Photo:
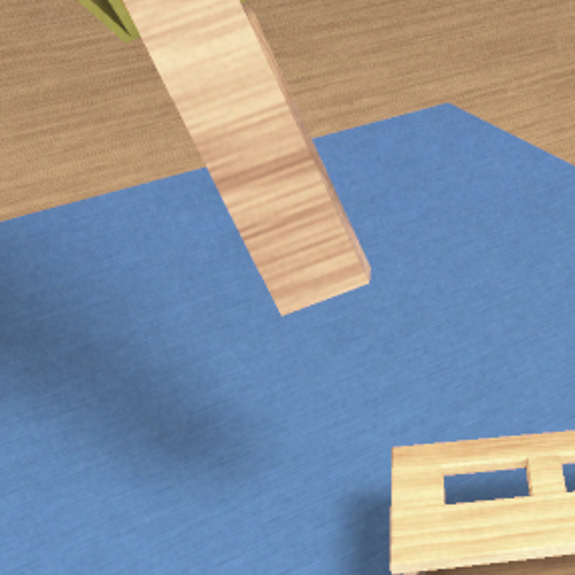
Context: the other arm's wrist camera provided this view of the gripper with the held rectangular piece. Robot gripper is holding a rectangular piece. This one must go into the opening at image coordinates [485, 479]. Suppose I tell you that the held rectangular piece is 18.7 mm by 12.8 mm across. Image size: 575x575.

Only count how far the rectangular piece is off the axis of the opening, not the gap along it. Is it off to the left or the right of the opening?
left

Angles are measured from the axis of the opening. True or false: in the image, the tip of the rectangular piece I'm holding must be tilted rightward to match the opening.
False

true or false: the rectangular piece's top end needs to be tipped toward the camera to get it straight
true

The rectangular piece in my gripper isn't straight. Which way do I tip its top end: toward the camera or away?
Toward the camera.

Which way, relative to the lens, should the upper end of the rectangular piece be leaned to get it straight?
Toward the lens
